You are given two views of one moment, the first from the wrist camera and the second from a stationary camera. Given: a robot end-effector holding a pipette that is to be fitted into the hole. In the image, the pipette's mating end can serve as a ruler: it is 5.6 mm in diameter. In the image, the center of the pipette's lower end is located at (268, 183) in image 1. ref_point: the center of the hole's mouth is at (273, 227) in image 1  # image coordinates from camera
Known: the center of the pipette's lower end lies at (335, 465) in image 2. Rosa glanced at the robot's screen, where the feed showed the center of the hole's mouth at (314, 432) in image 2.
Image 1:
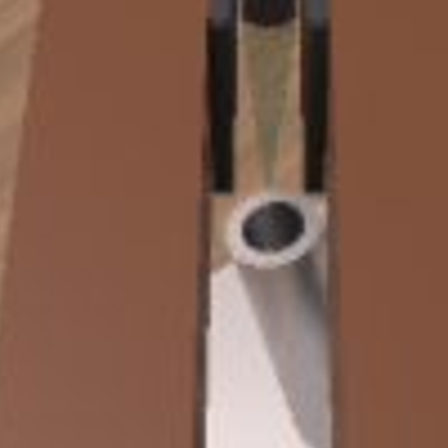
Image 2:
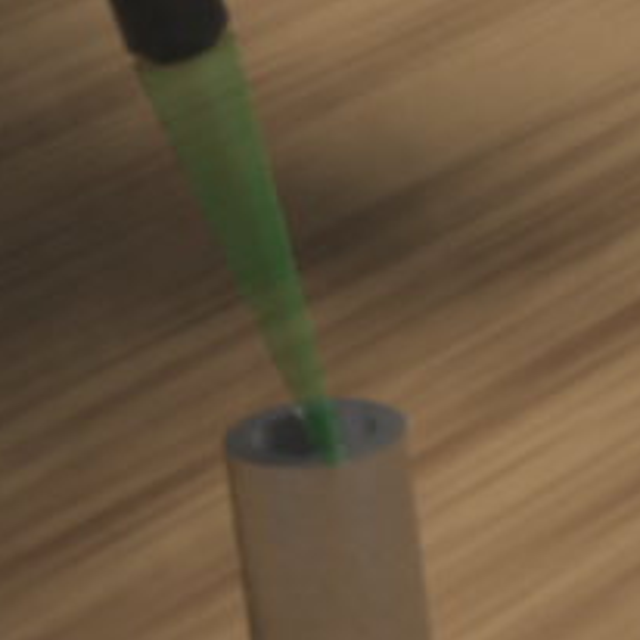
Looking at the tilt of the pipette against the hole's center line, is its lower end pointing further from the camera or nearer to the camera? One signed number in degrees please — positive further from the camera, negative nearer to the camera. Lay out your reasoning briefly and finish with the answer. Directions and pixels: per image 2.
If it were straight, the pipette would be seen about 68° from end-on
It's seen about 66° from end-on
Its top leans 68 - 66 = 2° nearer to the camera, so its lower end points further from the camera
Answer: 2
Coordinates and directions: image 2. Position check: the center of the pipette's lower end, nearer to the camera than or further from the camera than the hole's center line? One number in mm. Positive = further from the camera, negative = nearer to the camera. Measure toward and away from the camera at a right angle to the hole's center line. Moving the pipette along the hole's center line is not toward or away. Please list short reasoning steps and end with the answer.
Image 2: lower end at (335, 465), hole at (314, 432)
Image 1: lower end at (268, 183), hole at (273, 227)
Let g be the gap along the axis, d the offset away from image 2's camera, and s the offset to the right in image 2
s ≈ 0.9 mm
In image 2 it looks -2.0 mm out along the axis: 0.93 g + 0.37 d = -2.0
In image 1 it looks 4.8 mm out along the axis: 0.64 g - 0.73 d + 0.25 s = 4.8
Solving: g = 0.3 mm, d = -6.0 mm
Answer: -6.0
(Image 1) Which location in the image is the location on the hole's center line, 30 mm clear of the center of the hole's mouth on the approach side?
(210, 38)
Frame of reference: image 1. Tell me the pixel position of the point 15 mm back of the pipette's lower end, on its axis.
(268, 90)
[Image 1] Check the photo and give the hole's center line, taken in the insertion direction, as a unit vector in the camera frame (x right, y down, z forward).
[0.20, 0.77, 0.61]
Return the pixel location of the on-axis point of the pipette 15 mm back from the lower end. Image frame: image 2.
(250, 231)
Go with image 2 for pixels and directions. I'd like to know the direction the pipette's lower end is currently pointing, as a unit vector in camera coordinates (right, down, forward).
[0.22, 0.85, 0.48]
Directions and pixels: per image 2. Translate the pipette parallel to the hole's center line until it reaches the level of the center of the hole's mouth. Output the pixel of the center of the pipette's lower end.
(335, 469)
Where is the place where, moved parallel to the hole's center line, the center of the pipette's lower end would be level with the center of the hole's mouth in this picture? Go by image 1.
(269, 185)
